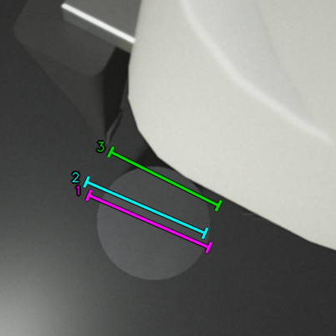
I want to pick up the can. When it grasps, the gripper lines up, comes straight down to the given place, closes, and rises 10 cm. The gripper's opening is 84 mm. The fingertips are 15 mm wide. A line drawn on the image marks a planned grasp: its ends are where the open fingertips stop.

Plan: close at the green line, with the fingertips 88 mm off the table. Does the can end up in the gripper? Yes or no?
No
